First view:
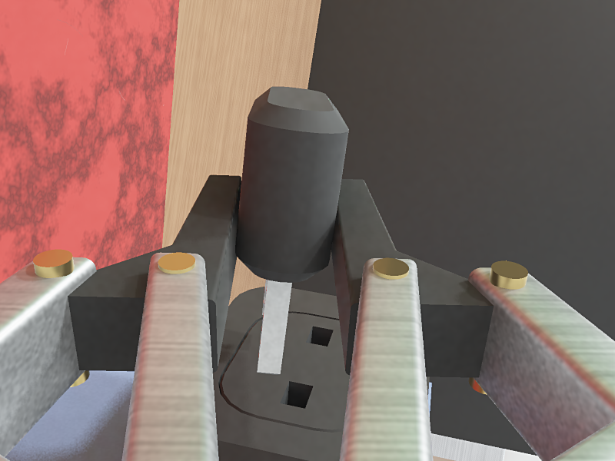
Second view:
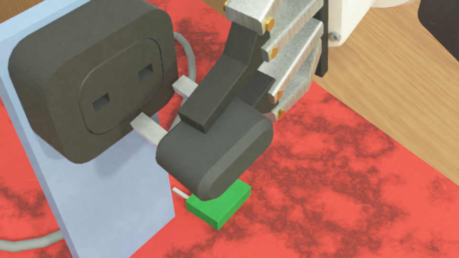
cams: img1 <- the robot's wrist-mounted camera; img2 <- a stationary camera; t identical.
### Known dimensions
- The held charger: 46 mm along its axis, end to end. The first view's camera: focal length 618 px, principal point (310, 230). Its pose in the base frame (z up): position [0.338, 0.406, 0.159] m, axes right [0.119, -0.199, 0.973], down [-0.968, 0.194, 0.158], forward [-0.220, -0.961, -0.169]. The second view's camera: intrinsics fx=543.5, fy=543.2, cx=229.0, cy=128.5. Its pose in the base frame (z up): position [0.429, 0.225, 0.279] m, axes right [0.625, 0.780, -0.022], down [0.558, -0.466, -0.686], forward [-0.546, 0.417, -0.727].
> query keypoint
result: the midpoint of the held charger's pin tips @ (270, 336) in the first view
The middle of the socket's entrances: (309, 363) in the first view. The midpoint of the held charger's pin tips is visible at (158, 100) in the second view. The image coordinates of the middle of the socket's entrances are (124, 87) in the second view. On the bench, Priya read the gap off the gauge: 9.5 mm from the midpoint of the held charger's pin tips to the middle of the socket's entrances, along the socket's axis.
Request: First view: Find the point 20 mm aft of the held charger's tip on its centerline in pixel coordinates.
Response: (282, 240)

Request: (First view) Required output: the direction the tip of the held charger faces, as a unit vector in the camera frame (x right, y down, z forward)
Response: [-0.13, 0.94, 0.31]

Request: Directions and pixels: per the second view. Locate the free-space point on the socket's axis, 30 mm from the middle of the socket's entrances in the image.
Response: (180, 123)

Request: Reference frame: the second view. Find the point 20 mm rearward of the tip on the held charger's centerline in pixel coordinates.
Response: (192, 126)

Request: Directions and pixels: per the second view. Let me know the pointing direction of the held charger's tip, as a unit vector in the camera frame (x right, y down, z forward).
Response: [-0.69, -0.49, 0.52]

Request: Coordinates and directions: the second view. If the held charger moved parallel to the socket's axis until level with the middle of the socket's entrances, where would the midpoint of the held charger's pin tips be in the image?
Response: (141, 90)

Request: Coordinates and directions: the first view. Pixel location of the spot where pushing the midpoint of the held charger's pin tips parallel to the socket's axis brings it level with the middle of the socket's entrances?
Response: (267, 376)

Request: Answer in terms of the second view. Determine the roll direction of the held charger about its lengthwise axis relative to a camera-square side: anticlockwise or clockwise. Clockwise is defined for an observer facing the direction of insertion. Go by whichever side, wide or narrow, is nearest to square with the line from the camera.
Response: clockwise

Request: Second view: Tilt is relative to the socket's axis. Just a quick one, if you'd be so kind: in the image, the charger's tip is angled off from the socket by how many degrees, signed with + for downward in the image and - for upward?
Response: -3.1°

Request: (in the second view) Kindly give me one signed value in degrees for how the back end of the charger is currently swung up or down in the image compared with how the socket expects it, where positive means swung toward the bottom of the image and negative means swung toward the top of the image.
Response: +3.1°

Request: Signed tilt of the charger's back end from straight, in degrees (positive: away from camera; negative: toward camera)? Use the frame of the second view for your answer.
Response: -3.9°

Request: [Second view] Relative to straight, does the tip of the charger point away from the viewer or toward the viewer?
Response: away

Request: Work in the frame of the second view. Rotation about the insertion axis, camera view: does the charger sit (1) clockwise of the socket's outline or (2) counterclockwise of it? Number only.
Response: 2

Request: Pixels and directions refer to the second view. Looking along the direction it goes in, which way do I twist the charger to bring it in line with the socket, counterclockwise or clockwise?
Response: Twist it 14.1° clockwise.

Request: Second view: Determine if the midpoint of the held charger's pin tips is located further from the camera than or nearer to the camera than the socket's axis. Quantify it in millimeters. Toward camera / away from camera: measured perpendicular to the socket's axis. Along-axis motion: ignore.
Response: 9.8 mm further

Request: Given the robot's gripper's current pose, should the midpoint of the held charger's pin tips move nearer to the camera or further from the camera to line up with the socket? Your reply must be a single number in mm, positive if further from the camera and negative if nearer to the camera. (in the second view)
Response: -9.8

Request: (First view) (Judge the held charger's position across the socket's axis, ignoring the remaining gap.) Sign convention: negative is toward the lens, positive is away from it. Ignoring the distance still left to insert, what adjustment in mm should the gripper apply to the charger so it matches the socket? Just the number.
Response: 6.0

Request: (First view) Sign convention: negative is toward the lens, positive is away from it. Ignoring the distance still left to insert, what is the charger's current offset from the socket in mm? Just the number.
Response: -6.0
